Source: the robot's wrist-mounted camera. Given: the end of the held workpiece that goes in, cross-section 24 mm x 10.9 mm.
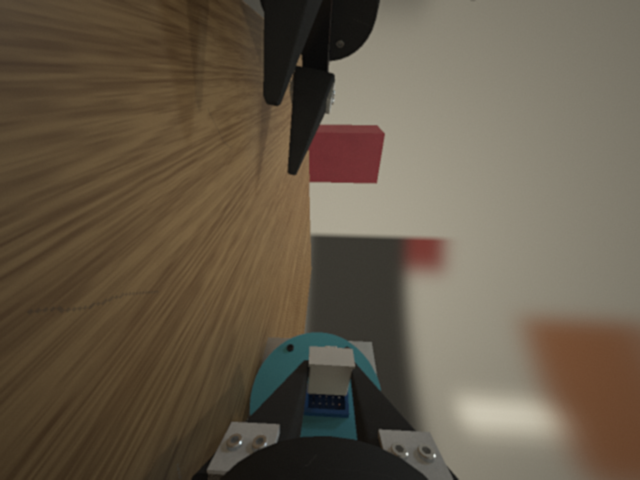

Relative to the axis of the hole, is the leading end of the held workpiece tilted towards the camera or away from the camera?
towards

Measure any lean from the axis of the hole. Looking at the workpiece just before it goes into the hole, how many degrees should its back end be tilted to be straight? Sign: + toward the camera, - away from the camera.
+9°

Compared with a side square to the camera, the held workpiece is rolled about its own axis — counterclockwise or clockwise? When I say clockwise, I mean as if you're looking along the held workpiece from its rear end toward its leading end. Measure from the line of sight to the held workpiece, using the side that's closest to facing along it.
counterclockwise

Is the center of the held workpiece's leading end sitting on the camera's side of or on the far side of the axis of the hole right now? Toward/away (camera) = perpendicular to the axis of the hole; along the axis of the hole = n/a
far side

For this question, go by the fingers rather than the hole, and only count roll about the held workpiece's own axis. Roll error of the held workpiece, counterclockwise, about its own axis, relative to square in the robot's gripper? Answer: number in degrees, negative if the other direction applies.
3
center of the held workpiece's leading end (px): [326, 385]
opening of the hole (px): [326, 399]
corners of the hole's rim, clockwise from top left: [308, 388], [344, 390], [345, 410], [306, 408]
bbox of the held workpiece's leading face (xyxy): [307, 376, 346, 395]
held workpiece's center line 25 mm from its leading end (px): [331, 358]
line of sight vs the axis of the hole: 21°
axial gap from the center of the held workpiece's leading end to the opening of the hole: 13 mm
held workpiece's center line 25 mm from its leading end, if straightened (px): [328, 364]
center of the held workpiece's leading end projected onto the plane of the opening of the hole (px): [326, 394]
